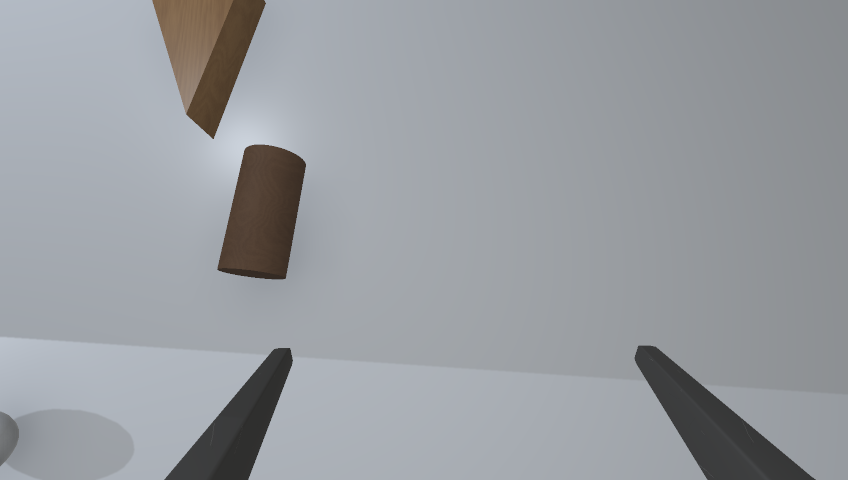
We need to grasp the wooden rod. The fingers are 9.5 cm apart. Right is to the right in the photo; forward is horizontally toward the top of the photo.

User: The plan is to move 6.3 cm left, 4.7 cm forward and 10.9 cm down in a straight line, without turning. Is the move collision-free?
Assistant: No
